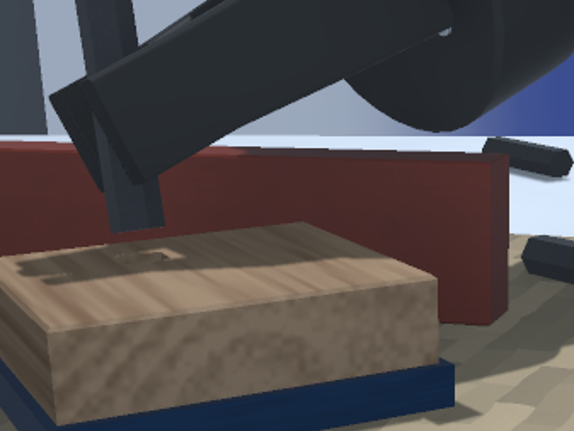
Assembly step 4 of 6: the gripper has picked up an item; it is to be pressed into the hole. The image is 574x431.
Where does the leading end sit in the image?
[138, 229]

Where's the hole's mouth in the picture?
[141, 258]

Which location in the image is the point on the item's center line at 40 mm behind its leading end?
[109, 37]

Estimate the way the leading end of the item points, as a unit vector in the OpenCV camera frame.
[0.12, 0.98, 0.18]

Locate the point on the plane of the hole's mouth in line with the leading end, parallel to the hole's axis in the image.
[140, 258]

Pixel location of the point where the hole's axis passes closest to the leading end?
[138, 229]

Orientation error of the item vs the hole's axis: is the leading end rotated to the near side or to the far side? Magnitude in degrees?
near side, 11 degrees

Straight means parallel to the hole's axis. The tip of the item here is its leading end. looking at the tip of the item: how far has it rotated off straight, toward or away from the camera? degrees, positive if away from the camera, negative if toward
-11°
